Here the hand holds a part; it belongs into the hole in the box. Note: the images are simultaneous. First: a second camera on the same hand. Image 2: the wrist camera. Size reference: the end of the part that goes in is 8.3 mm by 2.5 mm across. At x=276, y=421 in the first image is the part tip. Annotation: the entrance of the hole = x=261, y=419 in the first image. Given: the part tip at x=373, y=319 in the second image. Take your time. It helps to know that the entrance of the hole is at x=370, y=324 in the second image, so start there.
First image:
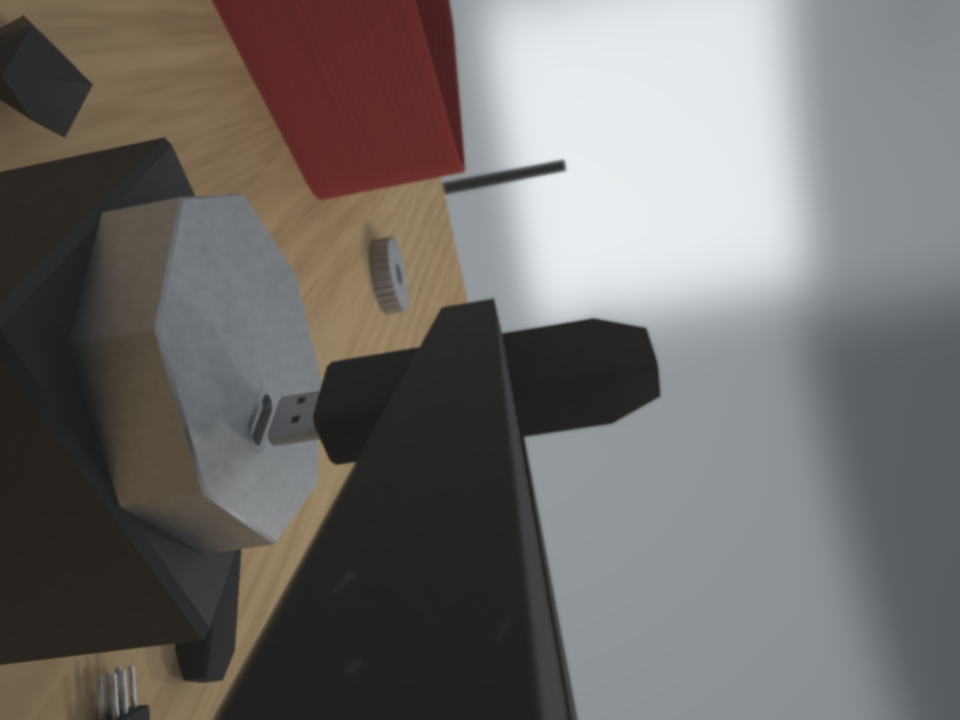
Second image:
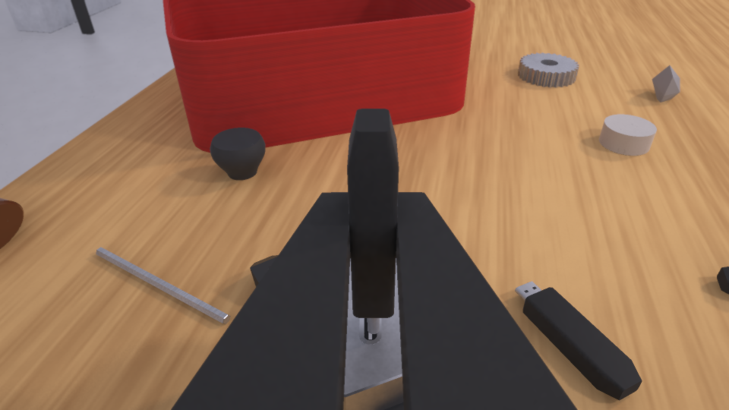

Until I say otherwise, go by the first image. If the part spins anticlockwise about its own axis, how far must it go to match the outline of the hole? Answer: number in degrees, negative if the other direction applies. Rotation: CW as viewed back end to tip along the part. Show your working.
Across its tip, its midline runs from x=273, y=413 to x=280, y=428
Matched to the hole, that would run from x=273, y=413 to x=280, y=428
So it's rolled about 0°
=> 0
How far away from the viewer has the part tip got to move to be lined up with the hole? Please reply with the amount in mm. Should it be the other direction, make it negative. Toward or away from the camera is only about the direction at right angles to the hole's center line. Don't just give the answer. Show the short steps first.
The first image: tip at x=276, y=421, hole at x=261, y=419
The second image: tip at x=373, y=319, hole at x=370, y=324
Let g be the gap along the axis, d the offset away from the first image's camera, and s the offset downward in the first image
s ≈ 0.6 mm
In the first image it looks 1.7 mm out along the axis: 0.92 g + 0.4 d = 1.7
In the second image it looks 0.6 mm across the axis (right is positive): 0.62 d + 0.79 s = 0.6
Solving: g = 1.8 mm, d = 0.2 mm
=> -0.2
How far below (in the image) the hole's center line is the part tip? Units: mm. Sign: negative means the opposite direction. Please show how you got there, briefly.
Tip at x=276, y=421, hole at x=261, y=419
Gap along the axis ≈ 1.7 mm
Pushed straight in, it lands at x=263, y=423
Its miss has a component of 4.4 px toward the bottom of the picture
Scale that way ≈ 7.95 px/mm
Offset = 4.4 / 7.95 = 0.6 mm
=> +0.6
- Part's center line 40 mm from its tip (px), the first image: x=594, y=370
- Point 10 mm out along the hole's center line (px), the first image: x=338, y=406
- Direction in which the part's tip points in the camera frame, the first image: [-0.98, 0.16, 0.12]
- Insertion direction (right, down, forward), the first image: [-0.98, 0.16, 0.12]
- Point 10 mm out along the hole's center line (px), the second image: x=370, y=291
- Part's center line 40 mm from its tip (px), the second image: x=372, y=158
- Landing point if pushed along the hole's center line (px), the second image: x=373, y=324
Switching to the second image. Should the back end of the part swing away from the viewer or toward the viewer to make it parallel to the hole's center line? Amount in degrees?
0°
